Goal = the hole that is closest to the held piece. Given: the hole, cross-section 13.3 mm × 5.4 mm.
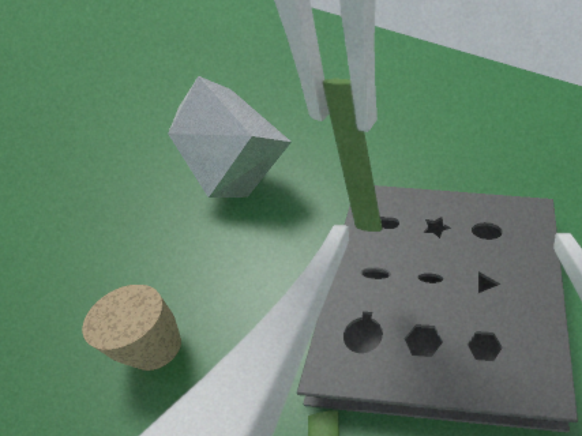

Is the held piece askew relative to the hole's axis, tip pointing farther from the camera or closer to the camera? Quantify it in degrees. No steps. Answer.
13° closer

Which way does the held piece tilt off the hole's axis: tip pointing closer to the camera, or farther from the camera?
Closer

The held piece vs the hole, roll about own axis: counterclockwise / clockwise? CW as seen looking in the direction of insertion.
Clockwise

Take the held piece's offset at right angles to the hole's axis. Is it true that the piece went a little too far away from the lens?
No

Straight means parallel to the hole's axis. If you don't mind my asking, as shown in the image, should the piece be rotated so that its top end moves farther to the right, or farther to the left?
Its top end should move 3° farther to the right.

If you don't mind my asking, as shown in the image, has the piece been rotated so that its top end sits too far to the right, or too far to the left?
Its top end sits 3° too far to the left.
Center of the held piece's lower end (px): [368, 227]
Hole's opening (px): [375, 273]
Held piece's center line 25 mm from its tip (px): [357, 175]
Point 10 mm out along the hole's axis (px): [373, 261]
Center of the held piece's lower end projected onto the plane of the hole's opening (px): [376, 279]
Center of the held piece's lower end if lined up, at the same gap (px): [368, 221]
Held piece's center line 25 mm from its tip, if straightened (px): [362, 184]
